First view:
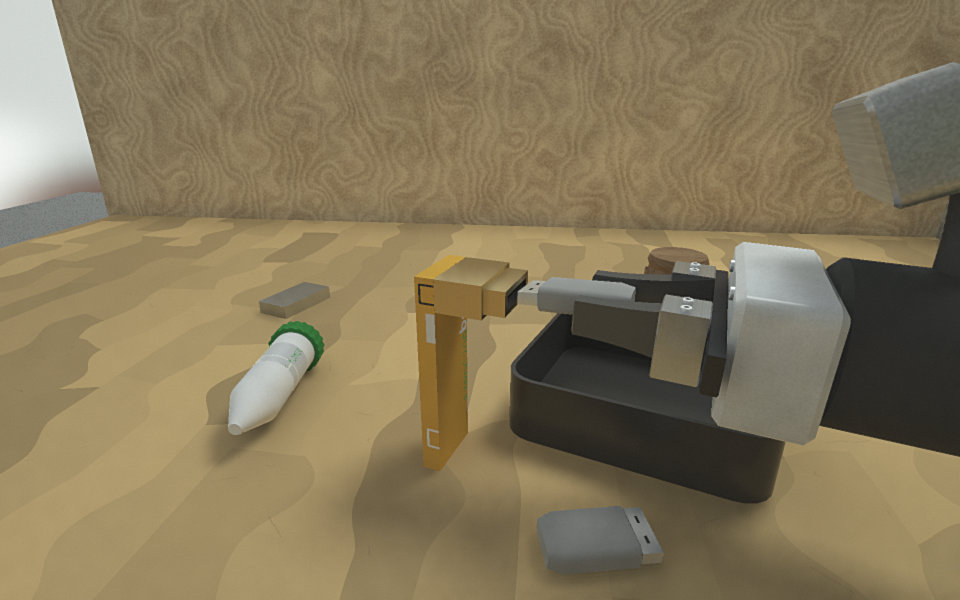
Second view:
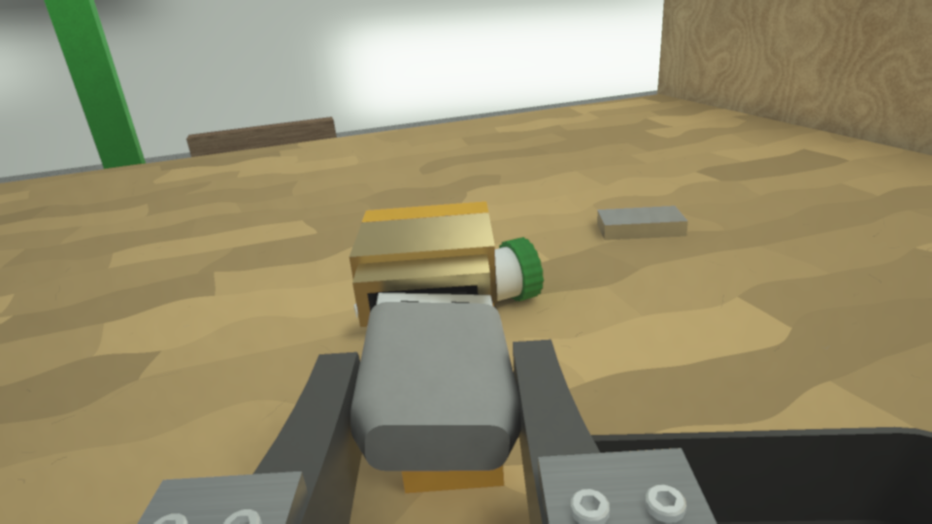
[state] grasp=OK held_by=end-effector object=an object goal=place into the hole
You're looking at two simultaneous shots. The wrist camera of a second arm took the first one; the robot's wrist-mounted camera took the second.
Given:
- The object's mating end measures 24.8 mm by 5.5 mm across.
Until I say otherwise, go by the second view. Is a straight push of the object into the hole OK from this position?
Not yet. Swing the object's rear end 2° further from the camera, pivoting on its leading end. Twist it 7° anticlockwise, as seen from its rear end. Shift the object 2.5 mm to the left and 0.6 mm further from the camera. Then guide it straight in.
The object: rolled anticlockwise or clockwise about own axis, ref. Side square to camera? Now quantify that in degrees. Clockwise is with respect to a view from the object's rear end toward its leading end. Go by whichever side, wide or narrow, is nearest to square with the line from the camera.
clockwise, 3°
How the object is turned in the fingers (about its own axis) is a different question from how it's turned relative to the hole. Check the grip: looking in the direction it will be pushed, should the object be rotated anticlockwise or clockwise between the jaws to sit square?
It should be rotated anticlockwise between the jaws.
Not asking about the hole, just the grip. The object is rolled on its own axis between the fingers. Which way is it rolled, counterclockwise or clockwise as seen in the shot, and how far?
Clockwise, 7°
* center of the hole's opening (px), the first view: (517, 293)
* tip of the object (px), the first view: (525, 291)
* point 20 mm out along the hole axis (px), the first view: (560, 299)
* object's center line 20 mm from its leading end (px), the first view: (569, 295)
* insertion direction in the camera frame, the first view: [-0.92, -0.14, 0.36]
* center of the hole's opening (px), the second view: (423, 300)
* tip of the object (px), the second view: (434, 304)
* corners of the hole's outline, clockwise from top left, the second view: (366, 293), (477, 284), (479, 307), (370, 315)
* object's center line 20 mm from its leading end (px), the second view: (435, 352)
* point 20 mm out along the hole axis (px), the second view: (419, 349)
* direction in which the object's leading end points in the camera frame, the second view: [-0.06, -0.39, 0.92]
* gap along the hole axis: 2.9 mm
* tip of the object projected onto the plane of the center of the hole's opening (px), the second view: (434, 298)
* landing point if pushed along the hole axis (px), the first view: (518, 290)
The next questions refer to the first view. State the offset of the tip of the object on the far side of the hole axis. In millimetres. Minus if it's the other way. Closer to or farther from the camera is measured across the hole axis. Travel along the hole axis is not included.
2.3
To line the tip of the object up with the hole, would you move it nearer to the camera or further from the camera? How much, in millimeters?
nearer, 2.3 mm
